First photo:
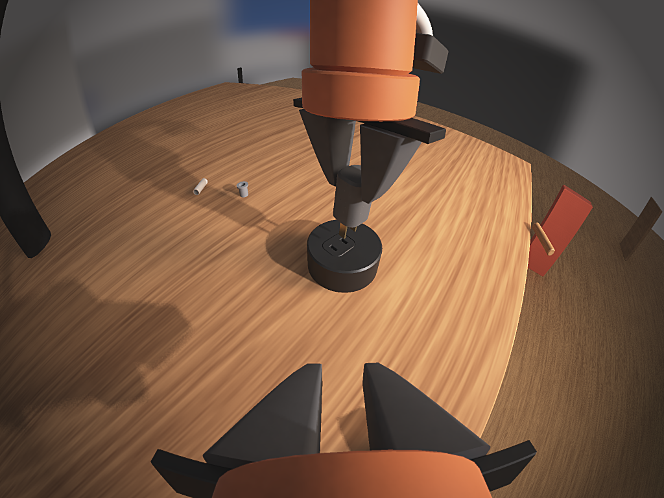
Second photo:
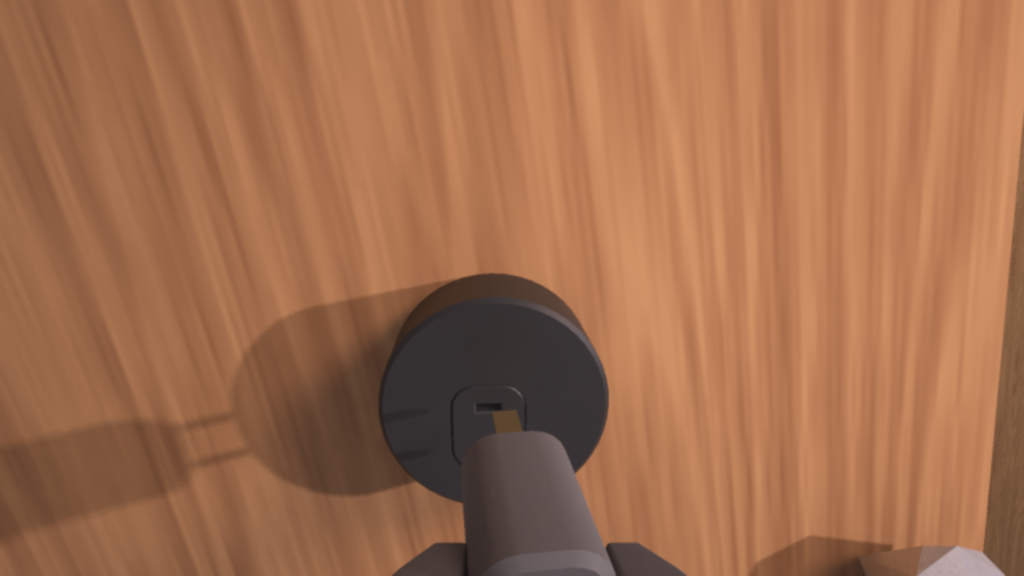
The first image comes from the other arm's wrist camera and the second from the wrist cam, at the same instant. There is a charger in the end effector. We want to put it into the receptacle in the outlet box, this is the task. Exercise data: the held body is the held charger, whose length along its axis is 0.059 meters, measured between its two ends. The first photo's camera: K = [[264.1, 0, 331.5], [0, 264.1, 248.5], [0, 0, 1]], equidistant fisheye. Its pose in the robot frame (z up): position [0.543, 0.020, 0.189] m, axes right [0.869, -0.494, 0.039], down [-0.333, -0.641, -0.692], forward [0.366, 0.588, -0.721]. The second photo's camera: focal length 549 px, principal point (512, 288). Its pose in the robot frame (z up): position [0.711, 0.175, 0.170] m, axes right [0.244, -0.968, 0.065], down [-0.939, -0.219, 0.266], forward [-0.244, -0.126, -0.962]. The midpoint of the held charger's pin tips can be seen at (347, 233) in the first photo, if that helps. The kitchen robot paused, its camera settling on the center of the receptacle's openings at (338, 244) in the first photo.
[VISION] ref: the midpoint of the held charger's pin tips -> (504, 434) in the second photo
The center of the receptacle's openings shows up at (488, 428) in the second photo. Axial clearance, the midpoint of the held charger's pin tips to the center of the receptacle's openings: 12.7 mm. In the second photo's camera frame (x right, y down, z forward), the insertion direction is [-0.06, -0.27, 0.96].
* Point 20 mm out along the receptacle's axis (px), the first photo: (340, 227)
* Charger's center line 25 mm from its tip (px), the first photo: (351, 210)
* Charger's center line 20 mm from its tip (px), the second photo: (514, 480)
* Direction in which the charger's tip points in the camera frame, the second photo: [-0.13, -0.27, 0.96]
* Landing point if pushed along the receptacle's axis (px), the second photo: (502, 411)
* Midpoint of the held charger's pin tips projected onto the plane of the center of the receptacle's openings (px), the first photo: (346, 243)
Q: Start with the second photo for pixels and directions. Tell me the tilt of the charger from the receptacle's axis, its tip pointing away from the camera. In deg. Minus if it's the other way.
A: 0
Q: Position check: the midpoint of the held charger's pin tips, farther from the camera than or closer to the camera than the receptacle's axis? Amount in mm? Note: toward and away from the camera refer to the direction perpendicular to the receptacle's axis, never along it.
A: 5.0 mm closer
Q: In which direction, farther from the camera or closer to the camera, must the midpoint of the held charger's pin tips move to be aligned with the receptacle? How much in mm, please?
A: 5.0 mm farther
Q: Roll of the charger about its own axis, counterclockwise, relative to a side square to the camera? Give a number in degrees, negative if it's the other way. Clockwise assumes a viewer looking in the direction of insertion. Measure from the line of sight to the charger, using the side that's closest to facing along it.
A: -11
